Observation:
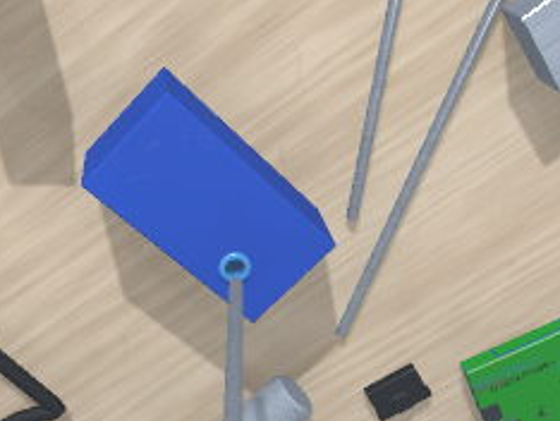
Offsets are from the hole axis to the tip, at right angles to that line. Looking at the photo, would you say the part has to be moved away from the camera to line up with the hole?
Yes
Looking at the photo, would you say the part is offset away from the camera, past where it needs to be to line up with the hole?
No
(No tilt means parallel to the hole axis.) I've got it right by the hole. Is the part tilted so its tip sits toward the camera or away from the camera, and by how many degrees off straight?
Tip away from the camera, 10.4°
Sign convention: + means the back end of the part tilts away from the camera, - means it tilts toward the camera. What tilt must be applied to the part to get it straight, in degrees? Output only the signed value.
+10.4
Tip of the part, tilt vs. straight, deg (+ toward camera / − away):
-10.4°
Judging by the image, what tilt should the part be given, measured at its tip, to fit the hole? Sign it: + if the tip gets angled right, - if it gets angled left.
-4.5°
